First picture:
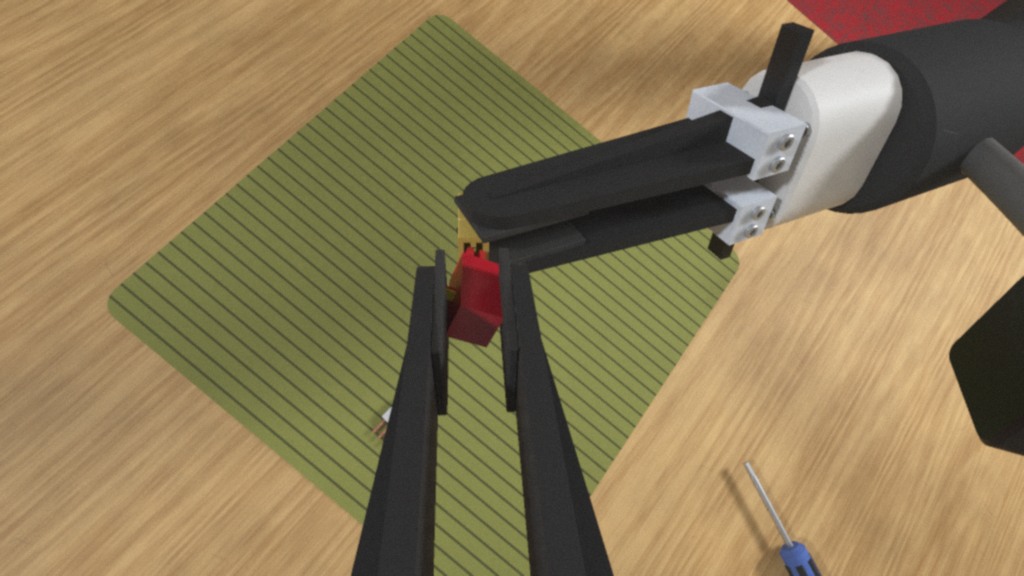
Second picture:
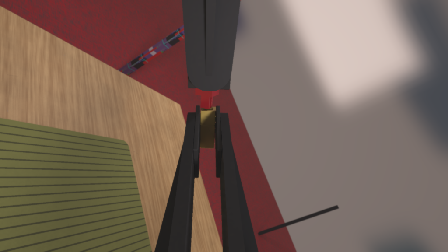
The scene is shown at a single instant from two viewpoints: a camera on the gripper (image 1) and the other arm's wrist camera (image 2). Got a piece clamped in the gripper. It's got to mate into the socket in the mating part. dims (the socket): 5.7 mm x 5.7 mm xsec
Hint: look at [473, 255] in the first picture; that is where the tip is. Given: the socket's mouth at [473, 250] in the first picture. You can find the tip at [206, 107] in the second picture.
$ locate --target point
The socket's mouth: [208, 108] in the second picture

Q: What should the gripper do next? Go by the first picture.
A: Swing the piece's tail end 2 degrees away from the camera, pivoting on its tip. Roll it 22 degrees counterclockwise, as seen from its tail end. Shift the piece 1 mm toward the camera. Then push it straight in.

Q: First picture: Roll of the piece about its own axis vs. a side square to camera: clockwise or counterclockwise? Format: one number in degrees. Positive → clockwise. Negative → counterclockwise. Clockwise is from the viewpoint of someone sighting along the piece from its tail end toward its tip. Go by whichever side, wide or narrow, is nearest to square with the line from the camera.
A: 22

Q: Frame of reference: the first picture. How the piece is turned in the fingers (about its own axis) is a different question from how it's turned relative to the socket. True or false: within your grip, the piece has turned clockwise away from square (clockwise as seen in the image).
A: True

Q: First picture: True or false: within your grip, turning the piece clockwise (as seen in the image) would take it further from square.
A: True
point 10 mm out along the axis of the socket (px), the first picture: [474, 272]
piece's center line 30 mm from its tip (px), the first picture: [474, 325]
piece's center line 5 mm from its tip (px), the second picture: [206, 99]
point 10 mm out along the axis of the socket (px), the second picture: [208, 92]
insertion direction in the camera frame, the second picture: [-0.05, 0.93, 0.36]
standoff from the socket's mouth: 1 mm
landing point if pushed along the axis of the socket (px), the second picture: [206, 108]
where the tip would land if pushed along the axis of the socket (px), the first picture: [473, 253]
